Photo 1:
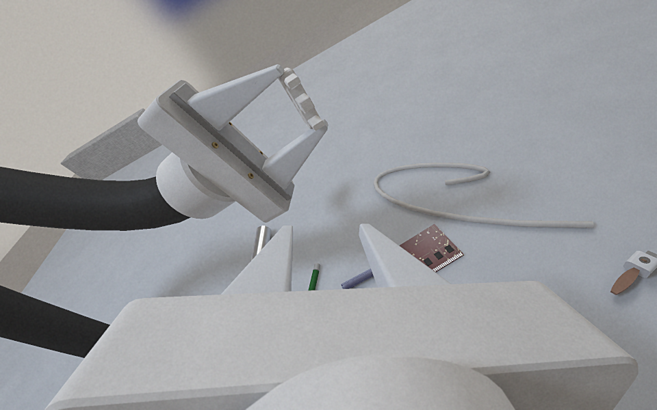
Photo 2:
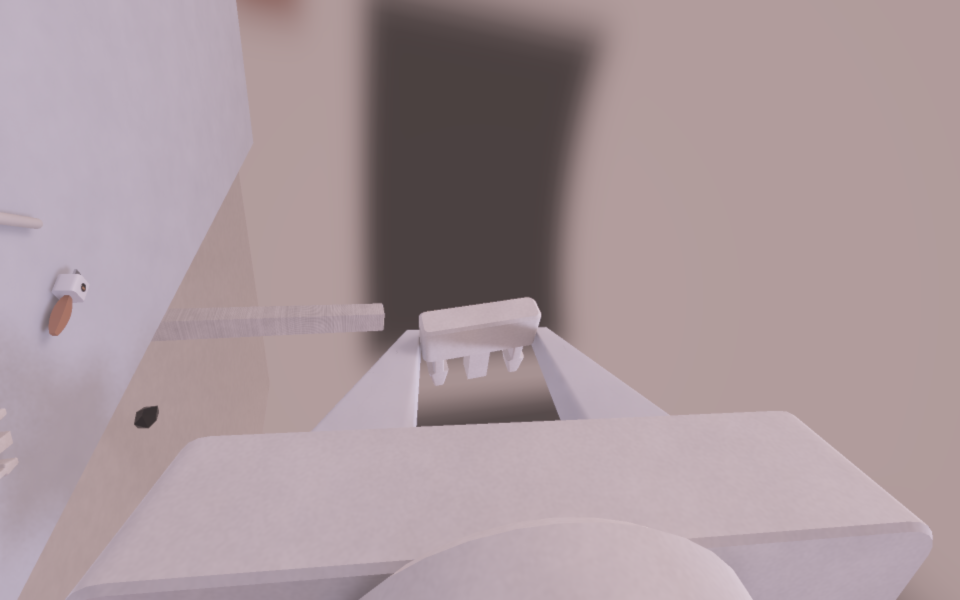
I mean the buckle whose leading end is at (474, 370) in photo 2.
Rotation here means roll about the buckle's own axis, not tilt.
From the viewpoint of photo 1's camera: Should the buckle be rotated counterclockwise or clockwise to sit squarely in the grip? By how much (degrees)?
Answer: counterclockwise, 10°
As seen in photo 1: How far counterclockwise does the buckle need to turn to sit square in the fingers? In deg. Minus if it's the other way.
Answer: +10
